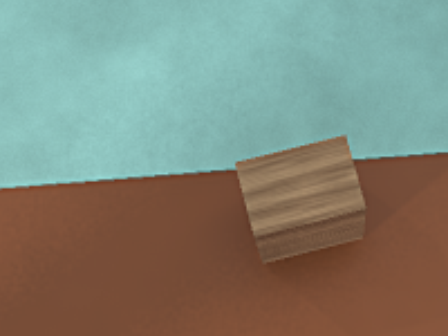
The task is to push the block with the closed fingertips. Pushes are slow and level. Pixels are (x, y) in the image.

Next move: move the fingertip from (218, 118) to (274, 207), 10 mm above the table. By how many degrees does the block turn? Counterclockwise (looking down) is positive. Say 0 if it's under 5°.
64
